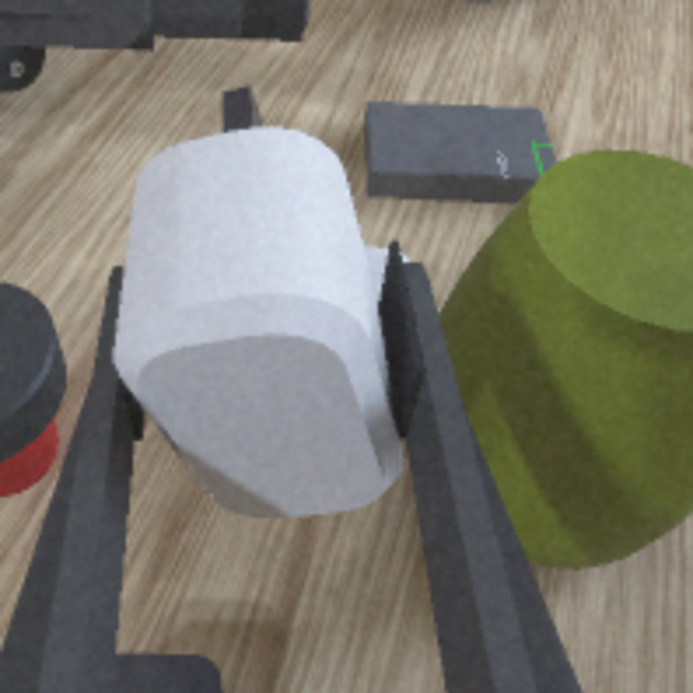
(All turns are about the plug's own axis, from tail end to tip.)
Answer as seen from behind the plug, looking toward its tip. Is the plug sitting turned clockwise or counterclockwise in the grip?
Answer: counterclockwise

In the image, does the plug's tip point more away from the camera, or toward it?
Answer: away

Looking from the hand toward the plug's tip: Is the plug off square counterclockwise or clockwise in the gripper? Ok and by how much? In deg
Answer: counterclockwise, 15°

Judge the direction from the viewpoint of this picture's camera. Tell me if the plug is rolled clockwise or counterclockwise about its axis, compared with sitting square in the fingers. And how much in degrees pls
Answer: counterclockwise, 15°
